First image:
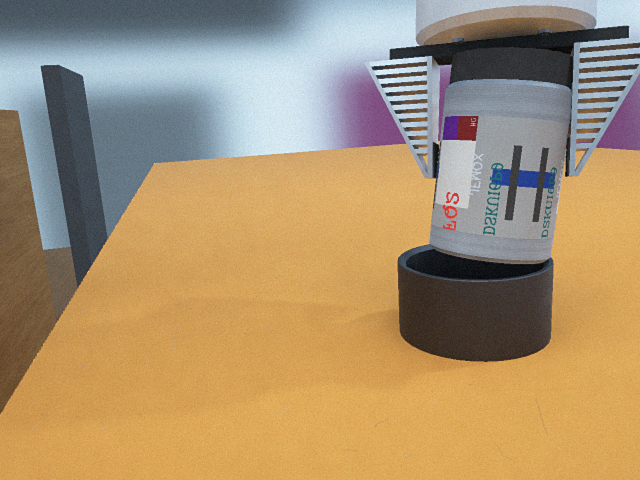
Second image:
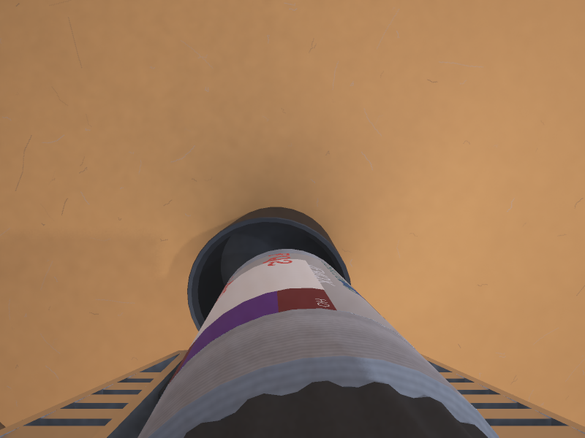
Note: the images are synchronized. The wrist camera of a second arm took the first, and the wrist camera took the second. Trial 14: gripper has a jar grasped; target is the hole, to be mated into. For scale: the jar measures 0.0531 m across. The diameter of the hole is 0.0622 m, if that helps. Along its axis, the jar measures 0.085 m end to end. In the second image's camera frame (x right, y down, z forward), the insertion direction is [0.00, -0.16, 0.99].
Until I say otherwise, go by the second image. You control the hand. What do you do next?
Tilt the jar's rear end 4.9° left and 7.4° away from the camera, pivoting on its leading end. Move the jar 7.3 mm left. Then push it straight in.
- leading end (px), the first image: (487, 252)
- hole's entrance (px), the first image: (472, 258)
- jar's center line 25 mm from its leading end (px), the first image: (494, 197)
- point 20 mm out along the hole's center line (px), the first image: (472, 216)
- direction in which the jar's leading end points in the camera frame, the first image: [-0.08, 0.98, 0.16]
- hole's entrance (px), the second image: (269, 298)
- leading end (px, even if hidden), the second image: (285, 312)
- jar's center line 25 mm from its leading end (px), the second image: (290, 347)
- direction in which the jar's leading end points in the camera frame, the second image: [-0.10, -0.05, 0.99]
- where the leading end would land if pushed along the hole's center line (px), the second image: (285, 307)
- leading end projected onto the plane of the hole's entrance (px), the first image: (487, 260)
